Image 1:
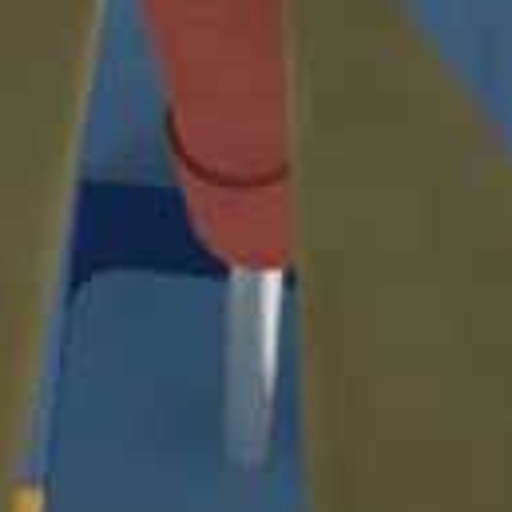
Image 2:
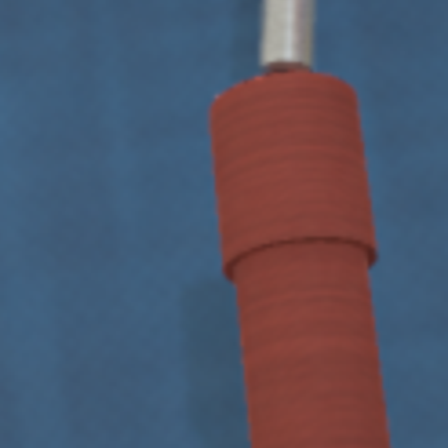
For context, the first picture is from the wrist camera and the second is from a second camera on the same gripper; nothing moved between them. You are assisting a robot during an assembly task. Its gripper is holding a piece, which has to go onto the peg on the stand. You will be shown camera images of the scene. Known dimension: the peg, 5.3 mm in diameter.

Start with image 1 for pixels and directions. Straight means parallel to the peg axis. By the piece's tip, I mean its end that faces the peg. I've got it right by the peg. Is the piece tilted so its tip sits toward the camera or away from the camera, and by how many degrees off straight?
Tip away from the camera, 3°

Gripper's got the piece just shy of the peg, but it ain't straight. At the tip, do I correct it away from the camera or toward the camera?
Toward

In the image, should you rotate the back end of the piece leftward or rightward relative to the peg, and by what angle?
Rightward, 8°
